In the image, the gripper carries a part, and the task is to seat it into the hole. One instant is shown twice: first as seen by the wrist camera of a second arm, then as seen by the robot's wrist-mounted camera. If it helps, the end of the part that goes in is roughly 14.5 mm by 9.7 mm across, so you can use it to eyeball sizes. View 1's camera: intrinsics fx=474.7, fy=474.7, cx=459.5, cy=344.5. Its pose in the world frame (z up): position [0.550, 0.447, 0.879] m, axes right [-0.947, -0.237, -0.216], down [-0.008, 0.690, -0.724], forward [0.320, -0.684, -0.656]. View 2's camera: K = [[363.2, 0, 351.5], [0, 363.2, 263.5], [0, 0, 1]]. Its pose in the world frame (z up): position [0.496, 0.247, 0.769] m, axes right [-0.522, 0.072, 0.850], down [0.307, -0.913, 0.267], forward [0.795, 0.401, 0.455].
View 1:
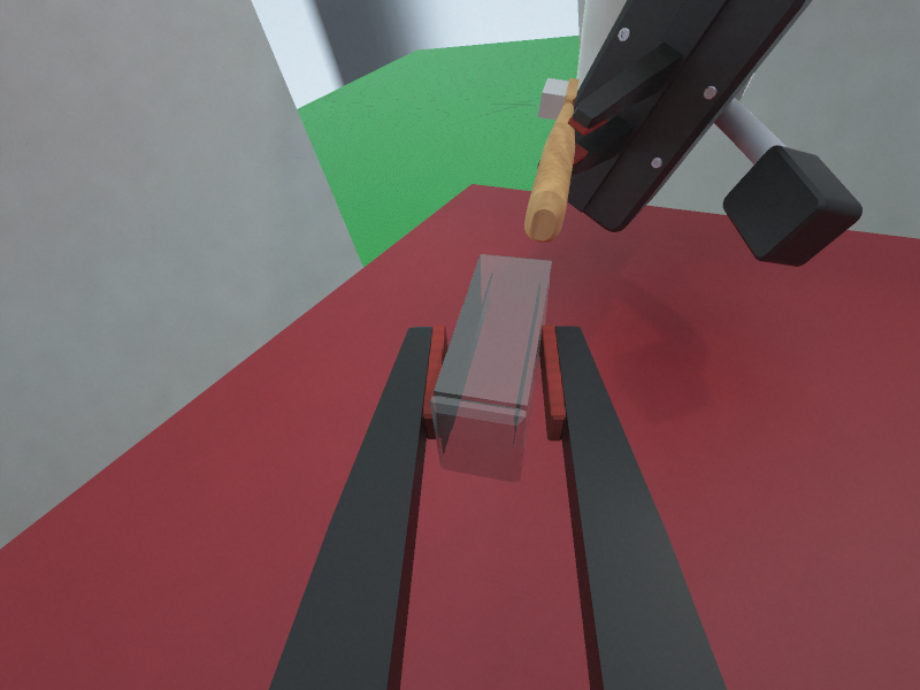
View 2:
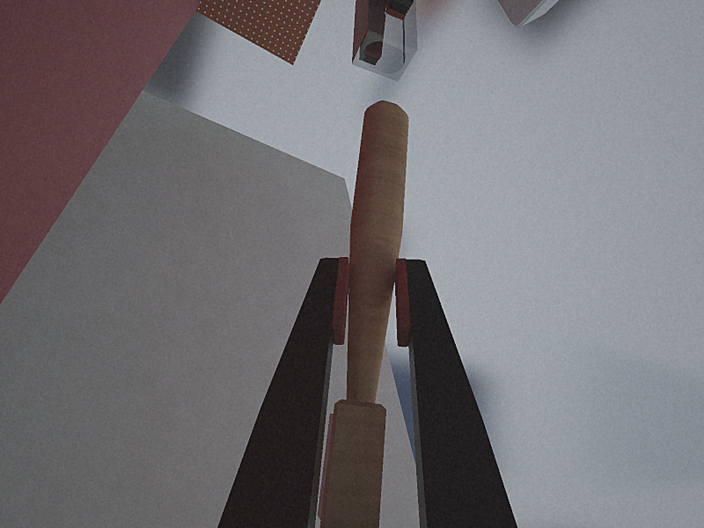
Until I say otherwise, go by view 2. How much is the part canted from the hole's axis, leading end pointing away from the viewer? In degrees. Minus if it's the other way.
2
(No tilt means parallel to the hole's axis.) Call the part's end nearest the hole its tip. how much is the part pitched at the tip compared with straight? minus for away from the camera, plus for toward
-2°
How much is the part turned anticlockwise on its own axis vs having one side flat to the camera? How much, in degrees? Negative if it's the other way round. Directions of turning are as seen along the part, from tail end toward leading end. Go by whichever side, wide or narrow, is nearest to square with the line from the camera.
-16
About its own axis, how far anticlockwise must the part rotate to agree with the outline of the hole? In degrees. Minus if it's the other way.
-7
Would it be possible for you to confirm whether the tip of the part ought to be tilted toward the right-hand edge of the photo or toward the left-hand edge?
It ought to be tilted toward the left-hand edge.
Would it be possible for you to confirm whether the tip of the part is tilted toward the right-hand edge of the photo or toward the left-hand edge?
It is tilted toward the right-hand edge.
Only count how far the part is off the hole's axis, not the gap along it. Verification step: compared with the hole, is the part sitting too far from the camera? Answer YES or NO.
NO
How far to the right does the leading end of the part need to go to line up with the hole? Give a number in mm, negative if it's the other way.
-1.3
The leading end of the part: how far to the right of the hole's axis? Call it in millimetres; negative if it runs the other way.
1.3
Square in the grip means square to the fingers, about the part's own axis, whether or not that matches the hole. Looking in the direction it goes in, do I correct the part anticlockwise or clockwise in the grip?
anticlockwise
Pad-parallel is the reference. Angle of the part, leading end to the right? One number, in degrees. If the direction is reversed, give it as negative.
4
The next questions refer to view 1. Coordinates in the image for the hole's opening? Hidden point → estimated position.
(514, 292)
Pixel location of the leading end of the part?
(542, 225)
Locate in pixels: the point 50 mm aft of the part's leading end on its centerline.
(559, 150)
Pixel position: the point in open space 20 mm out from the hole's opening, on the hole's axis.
(527, 239)
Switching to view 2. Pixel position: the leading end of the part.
(387, 108)
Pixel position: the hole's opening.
(383, 58)
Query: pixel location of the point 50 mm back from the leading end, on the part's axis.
(374, 246)
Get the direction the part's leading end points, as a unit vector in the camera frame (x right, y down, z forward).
[0.11, -0.91, 0.40]
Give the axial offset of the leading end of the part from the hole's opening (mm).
26.9 mm
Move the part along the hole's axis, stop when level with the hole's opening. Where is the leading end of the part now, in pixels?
(387, 51)
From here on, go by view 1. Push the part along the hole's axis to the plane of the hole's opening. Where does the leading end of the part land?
(528, 294)
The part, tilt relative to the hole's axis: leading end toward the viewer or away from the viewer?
Toward
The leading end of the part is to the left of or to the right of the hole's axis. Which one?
Right
